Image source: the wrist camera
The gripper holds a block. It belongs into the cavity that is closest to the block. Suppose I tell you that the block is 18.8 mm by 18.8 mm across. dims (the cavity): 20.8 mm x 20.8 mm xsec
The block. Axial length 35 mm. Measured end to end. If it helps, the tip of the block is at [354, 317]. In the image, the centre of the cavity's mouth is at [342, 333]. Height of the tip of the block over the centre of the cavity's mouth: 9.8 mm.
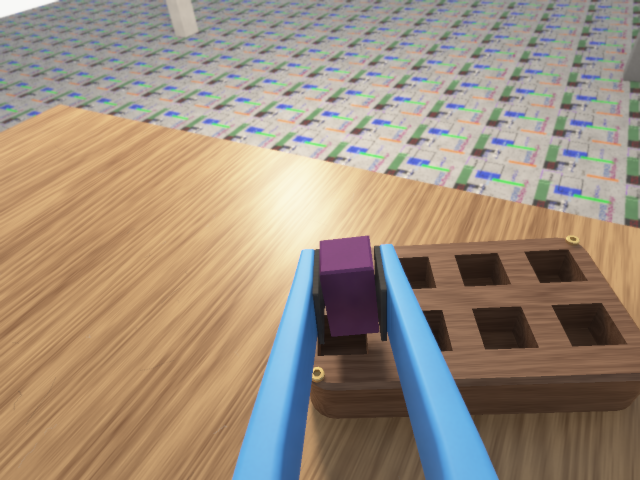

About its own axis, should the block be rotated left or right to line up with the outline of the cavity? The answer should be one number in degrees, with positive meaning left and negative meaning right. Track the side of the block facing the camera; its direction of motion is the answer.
0.4
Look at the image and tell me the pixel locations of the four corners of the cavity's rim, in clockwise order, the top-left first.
[317, 315], [365, 313], [368, 354], [317, 356]
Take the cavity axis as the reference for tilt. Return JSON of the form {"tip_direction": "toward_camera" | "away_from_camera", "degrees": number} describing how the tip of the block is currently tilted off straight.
{"tip_direction": "toward_camera", "degrees": 2.9}
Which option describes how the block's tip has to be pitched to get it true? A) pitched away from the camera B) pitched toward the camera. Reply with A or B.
A
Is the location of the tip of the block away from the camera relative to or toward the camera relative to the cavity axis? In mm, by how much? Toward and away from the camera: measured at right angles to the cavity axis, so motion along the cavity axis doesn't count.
Away, 0.5 mm
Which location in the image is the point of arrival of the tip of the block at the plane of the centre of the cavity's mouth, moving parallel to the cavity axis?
[354, 332]
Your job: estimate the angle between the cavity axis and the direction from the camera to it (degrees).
35.9 deg
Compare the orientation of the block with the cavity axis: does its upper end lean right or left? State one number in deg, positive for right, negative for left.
-3.6
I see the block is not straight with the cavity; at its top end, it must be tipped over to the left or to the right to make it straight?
It must be tipped to the right.
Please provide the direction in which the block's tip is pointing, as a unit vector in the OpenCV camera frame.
[0.14, 0.77, 0.62]
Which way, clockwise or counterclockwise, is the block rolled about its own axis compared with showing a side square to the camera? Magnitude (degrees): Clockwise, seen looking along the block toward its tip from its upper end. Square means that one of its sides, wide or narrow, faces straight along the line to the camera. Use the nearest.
Clockwise, 3.2 deg
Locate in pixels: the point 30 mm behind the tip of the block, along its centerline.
[346, 263]
